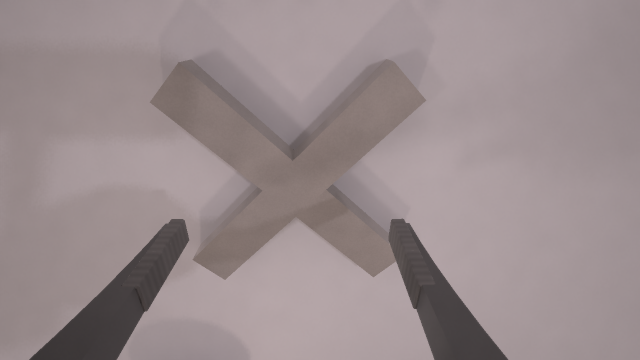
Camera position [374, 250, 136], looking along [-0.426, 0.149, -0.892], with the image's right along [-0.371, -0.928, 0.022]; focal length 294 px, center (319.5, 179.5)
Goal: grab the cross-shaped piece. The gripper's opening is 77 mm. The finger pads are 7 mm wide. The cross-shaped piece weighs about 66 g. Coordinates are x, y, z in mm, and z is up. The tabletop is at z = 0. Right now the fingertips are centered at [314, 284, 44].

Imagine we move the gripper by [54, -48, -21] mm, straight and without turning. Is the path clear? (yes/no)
yes

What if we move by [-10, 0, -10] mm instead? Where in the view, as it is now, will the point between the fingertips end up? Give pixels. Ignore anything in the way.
[300, 232]

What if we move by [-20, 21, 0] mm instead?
[264, 281]

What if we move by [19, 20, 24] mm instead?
[193, 253]

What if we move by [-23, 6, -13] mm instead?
[299, 253]

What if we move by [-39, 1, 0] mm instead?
[324, 297]

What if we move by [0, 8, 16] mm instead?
[264, 265]

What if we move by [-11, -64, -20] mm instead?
[439, 173]
